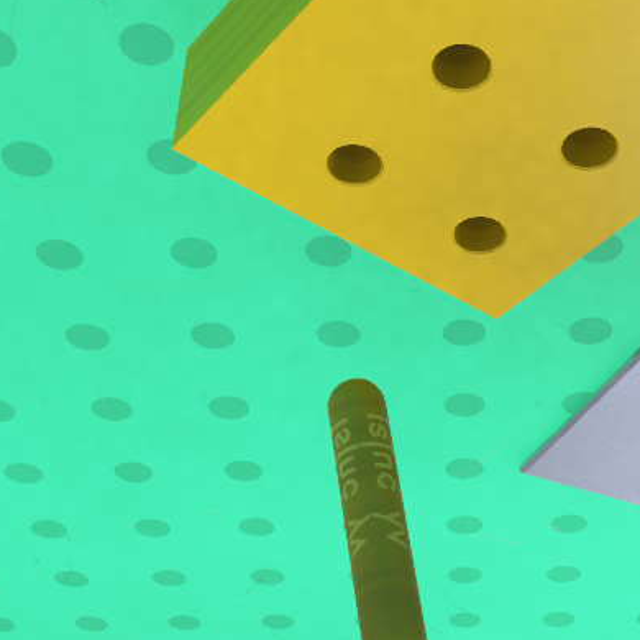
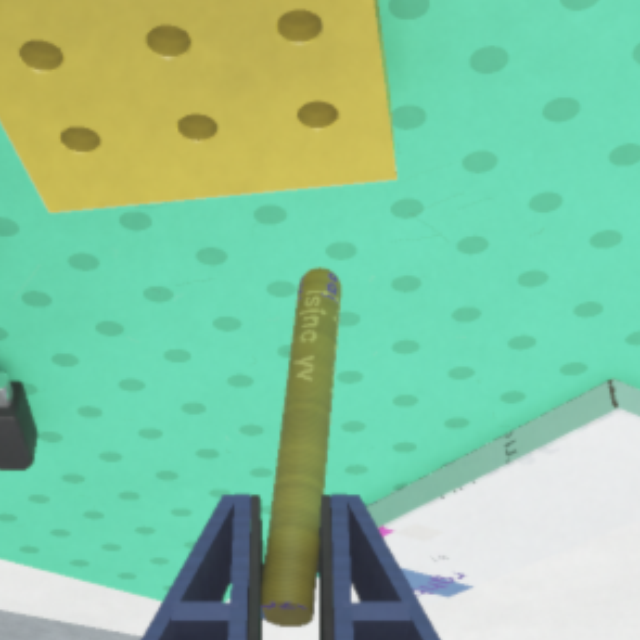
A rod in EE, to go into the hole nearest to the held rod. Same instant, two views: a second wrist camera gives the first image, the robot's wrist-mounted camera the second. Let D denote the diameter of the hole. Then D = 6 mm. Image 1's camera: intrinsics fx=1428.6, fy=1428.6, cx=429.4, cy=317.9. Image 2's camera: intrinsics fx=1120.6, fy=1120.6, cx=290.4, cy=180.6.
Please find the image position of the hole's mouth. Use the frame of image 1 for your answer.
(354, 165)
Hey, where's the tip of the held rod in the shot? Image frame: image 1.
(353, 383)
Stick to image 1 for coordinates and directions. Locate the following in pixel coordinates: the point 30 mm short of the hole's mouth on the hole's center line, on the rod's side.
(343, 392)
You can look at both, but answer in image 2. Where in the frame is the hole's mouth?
(317, 116)
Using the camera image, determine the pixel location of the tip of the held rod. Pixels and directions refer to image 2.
(321, 273)
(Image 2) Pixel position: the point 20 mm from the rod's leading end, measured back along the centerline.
(308, 402)
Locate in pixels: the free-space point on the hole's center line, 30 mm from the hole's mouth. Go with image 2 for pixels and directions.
(320, 290)
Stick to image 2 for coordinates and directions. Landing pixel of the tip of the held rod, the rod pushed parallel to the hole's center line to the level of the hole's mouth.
(318, 110)
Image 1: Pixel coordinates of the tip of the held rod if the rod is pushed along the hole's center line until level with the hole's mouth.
(361, 172)
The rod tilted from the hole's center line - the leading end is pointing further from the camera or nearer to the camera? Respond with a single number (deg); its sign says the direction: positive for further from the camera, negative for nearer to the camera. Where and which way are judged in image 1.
-1
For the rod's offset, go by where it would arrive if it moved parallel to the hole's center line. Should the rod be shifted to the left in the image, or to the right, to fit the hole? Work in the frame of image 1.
It should be shifted to the left.
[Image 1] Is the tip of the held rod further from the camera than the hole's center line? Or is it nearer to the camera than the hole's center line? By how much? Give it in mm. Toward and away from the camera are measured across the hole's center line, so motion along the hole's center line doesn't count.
1.0 mm further
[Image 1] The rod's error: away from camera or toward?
Away from the camera.
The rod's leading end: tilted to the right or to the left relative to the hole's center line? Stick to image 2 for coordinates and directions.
right
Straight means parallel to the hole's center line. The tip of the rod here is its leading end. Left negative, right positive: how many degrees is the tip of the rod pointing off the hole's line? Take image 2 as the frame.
5°
